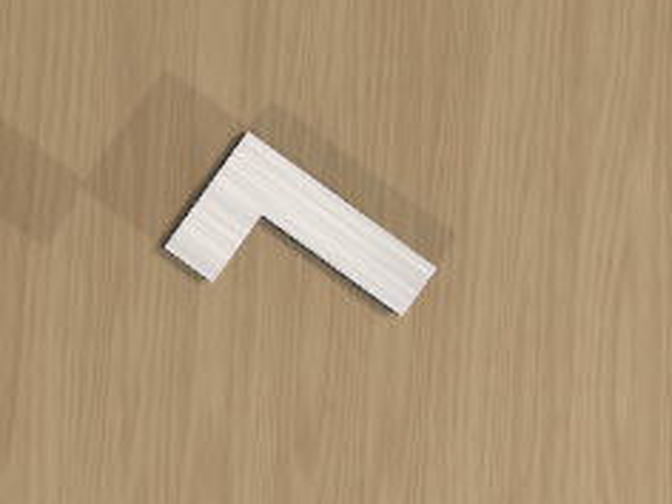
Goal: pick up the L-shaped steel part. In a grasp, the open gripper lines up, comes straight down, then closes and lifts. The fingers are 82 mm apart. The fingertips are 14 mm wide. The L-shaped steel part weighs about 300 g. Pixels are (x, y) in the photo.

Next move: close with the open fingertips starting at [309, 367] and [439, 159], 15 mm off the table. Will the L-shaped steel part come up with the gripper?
Yes.
